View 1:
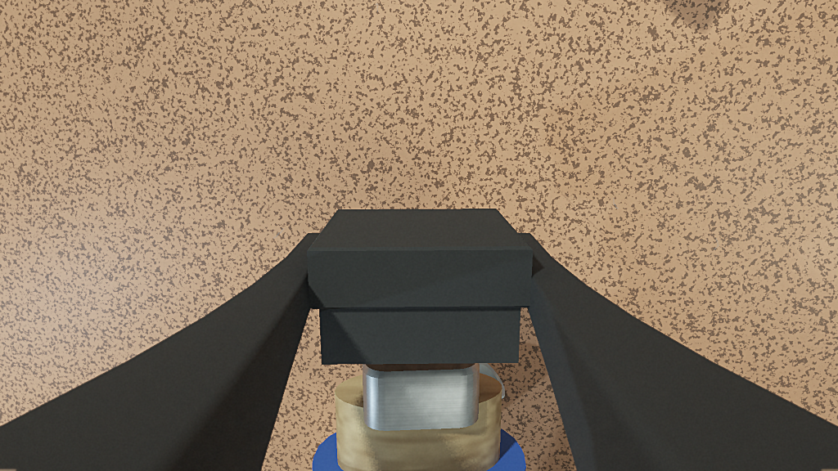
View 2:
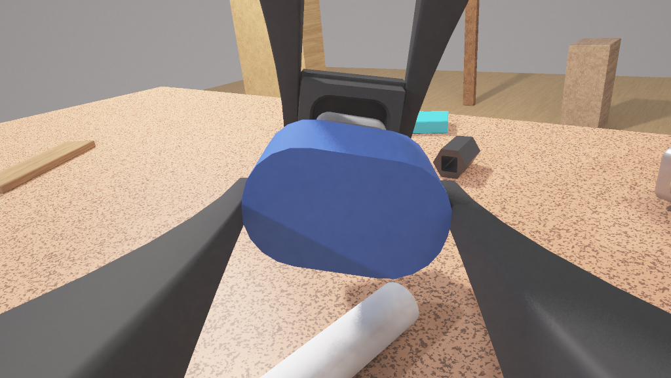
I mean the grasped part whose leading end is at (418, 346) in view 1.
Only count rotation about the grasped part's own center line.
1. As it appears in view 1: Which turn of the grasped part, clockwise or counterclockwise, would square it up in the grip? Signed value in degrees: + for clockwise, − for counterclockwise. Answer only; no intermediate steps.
8

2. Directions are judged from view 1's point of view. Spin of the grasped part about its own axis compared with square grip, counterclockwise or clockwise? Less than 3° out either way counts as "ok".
Counterclockwise

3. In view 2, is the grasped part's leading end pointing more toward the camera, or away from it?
Away

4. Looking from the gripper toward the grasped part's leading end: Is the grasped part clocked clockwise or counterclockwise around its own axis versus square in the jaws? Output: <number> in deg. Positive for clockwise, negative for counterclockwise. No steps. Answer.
8
